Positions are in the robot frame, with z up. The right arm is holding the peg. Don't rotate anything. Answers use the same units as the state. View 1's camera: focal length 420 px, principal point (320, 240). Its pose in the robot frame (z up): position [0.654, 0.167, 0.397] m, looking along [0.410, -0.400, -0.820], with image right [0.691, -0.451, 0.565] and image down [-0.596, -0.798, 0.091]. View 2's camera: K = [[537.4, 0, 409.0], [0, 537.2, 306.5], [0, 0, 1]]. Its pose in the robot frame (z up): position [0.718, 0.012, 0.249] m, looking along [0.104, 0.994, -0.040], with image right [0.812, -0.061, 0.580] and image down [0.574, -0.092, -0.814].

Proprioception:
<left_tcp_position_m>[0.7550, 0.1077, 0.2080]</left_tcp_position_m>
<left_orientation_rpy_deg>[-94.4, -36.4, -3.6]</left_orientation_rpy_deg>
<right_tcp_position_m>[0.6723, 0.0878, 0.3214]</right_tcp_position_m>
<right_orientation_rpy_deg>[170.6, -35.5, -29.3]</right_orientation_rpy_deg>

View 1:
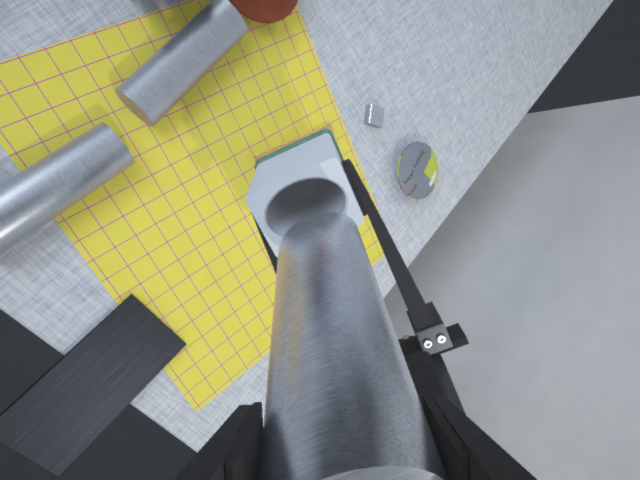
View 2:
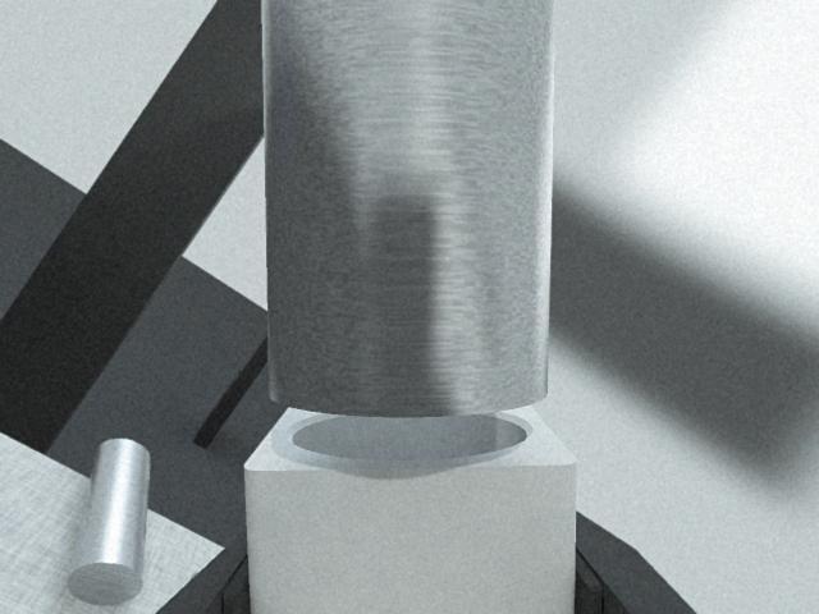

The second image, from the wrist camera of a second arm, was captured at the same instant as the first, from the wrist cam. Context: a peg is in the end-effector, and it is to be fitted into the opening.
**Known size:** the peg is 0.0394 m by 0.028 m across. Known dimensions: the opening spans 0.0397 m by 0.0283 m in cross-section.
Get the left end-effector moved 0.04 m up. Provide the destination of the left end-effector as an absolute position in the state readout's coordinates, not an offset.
[0.7550, 0.1077, 0.2480]
